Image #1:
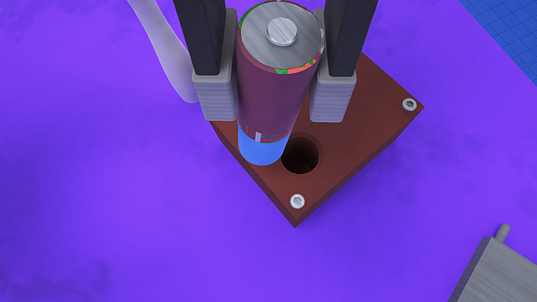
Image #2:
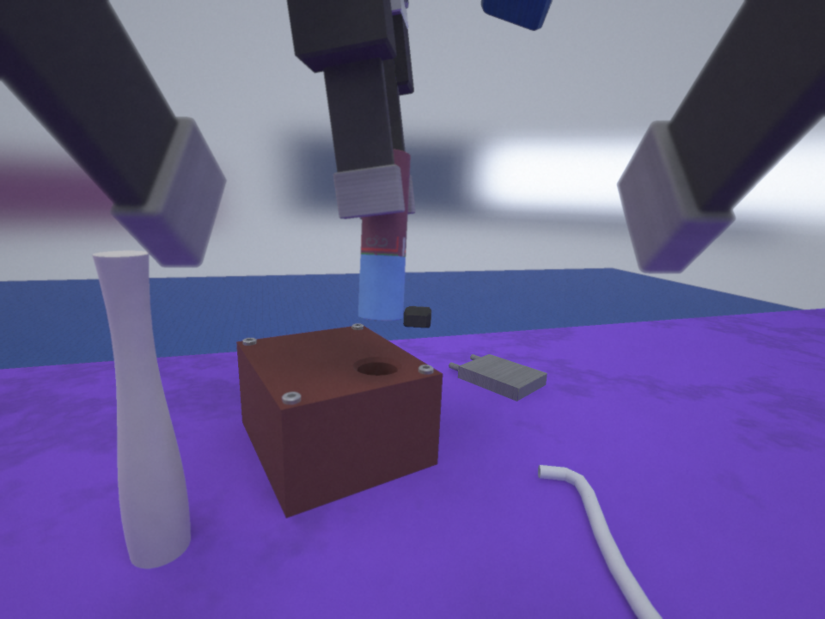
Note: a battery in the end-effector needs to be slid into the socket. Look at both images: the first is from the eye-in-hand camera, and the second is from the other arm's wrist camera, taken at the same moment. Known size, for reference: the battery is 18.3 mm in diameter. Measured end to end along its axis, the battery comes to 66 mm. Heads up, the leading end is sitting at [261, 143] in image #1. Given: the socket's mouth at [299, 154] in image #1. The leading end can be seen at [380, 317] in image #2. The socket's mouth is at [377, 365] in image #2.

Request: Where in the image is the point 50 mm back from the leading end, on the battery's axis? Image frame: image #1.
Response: [274, 74]

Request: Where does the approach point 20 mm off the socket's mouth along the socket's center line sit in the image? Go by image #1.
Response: [301, 139]

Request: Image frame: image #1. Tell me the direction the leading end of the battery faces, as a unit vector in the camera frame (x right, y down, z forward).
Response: [-0.08, 0.32, 0.94]

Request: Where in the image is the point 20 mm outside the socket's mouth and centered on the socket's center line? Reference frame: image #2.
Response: [378, 324]

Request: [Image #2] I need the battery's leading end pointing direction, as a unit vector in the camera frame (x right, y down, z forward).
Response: [-0.05, 0.99, 0.11]

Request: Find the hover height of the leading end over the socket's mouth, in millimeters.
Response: 28 mm

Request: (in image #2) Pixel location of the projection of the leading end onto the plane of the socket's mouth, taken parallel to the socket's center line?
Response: [379, 380]

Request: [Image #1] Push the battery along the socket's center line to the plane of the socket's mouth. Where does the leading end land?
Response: [266, 163]

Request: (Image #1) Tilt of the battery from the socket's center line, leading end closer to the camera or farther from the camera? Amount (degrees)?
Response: 0 degrees

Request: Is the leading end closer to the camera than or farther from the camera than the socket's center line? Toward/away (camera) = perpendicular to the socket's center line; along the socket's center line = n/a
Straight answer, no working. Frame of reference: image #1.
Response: Closer

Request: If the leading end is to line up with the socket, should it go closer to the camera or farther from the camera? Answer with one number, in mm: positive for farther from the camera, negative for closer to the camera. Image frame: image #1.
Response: 4

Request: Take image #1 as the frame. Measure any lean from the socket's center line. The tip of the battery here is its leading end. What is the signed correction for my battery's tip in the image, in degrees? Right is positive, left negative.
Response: 8°

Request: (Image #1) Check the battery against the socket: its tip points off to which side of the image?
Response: Left

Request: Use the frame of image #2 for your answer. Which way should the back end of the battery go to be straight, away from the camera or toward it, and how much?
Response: Toward the camera, 8 degrees.
